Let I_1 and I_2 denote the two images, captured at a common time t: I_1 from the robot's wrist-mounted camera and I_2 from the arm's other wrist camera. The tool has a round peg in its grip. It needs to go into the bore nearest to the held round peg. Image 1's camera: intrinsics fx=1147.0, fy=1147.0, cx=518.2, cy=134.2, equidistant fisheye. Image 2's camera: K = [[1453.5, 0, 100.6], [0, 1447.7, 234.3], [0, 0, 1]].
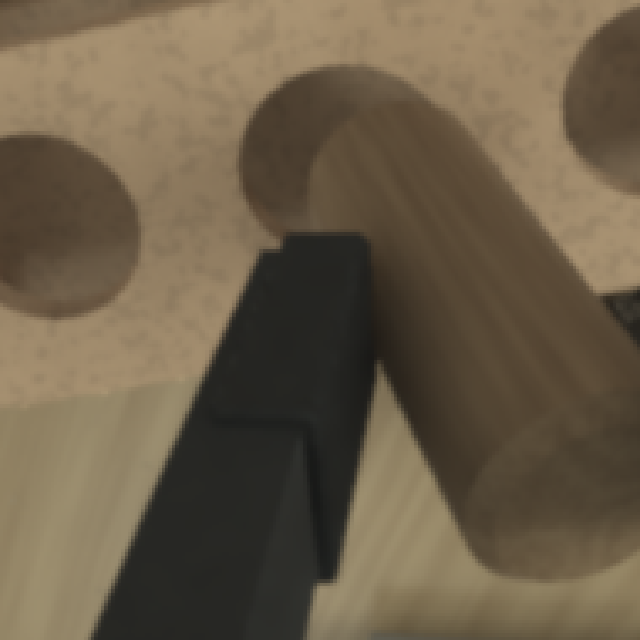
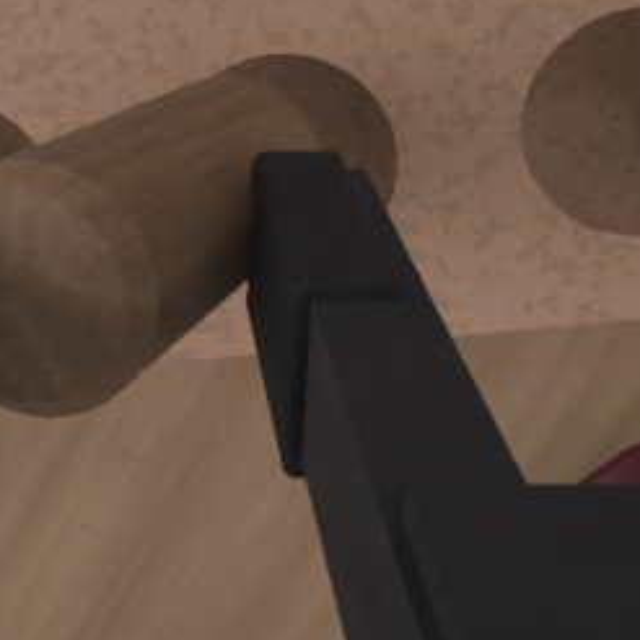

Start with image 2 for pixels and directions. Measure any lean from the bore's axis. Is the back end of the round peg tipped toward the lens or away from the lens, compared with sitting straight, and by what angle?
Toward the lens, 4°
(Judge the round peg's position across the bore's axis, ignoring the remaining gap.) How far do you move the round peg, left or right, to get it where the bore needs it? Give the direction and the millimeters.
5.4 mm right
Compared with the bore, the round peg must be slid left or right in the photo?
Right
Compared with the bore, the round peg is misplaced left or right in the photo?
Left
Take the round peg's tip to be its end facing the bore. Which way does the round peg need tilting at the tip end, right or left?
Left
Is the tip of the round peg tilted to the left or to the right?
The tip is tilted to the right.
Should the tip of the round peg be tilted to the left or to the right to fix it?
The tip should be tilted to the left.
